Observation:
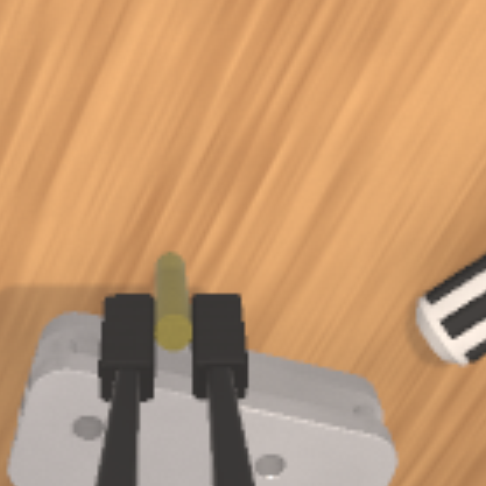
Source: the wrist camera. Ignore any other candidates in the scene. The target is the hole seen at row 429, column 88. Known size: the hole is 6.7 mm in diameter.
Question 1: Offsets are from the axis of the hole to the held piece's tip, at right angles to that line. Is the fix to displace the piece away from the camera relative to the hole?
Yes

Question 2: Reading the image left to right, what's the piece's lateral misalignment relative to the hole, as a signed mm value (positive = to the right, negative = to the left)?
+14.6 mm

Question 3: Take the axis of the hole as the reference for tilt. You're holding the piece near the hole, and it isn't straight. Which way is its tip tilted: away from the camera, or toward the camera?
away

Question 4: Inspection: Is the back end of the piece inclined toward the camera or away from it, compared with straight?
The back end is inclined 19° toward the camera.
